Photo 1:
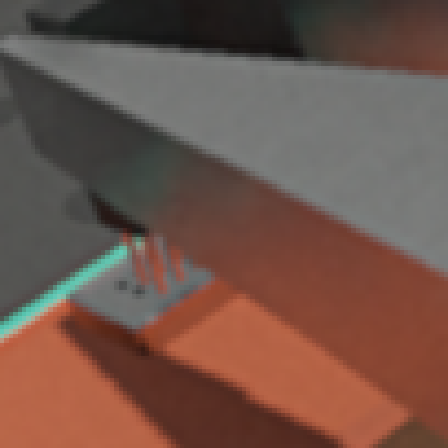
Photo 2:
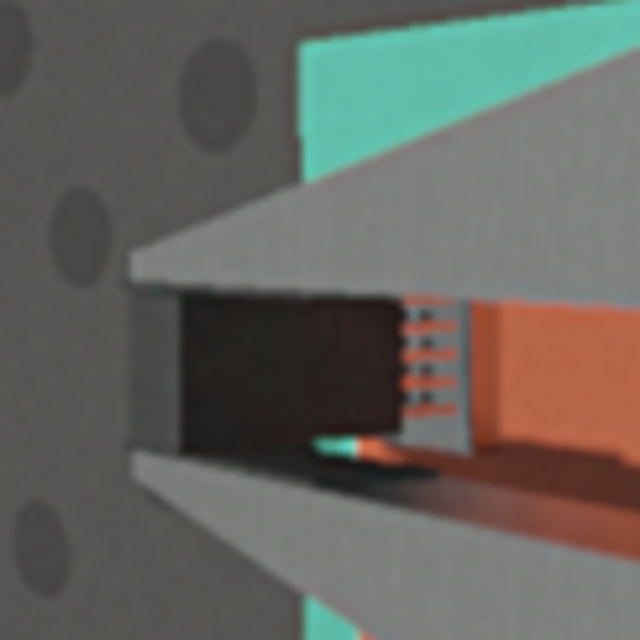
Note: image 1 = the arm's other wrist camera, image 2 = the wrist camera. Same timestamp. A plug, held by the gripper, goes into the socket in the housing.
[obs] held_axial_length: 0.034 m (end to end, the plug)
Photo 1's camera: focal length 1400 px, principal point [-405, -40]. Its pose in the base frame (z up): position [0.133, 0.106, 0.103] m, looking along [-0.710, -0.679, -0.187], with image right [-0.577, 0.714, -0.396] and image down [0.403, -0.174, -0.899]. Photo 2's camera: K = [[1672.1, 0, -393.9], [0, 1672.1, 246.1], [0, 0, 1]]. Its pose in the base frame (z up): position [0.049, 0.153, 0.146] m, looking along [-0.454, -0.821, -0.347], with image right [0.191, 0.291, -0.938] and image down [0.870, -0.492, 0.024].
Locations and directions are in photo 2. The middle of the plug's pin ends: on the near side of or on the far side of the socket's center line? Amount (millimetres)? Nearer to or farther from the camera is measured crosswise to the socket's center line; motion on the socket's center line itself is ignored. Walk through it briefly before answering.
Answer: Photo 2: tip at [440, 352], socket at [415, 343]
Photo 1: tip at [188, 264], socket at [165, 265]
Let g be the gap along the axis, d the offset away from photo 2's camera, and s the offset downward in photo 2
s ≈ 0.9 mm
In photo 2 it looks -2.1 mm out along the axis: 0.7 g + 0.72 d = -2.1
In photo 1 it looks 2.2 mm across the axis (right is positive): -0.64 d - 0.76 s = 2.2
Solving: g = 1.6 mm, d = -4.5 mm
Answer: Near side, 4.5 mm
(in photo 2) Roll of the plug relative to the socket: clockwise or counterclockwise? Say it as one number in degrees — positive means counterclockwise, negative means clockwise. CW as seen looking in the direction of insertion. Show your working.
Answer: Across its tip, its midline runs from [440, 293] to [441, 411]
Matched to the socket, that would run from [440, 293] to [441, 411]
So it's rolled about 0°
Answer: 0
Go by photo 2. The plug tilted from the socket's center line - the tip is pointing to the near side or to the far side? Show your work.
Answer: If it were straight, the plug would be seen about 43° from end-on
It's seen about 41° from end-on
Its back end leans 43 - 41 = 2° to the near side, so its tip points to the far side
Answer: Far side
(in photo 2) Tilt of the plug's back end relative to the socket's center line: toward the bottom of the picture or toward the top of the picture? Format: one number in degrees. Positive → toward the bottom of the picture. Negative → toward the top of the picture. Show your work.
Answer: Tip at [440, 352]
30 mm back along its center line: [186, 370]
If it were straight, that would be at [175, 368]
The difference has a component of 2.5 px toward the bottom of the picture
At about 11.67 px/mm, that's 2.5 / 11.67 = 0.2 mm
Its back end leans asin(0.2 / 30) = 0° that way
Answer: 0
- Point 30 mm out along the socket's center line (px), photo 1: [76, 25]
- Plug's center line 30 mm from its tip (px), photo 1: [105, 18]
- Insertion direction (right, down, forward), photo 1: [0.40, 0.90, 0.19]
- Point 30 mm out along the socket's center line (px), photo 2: [156, 358]
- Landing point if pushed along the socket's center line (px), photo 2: [454, 351]
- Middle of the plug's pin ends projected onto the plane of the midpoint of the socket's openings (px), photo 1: [193, 277]
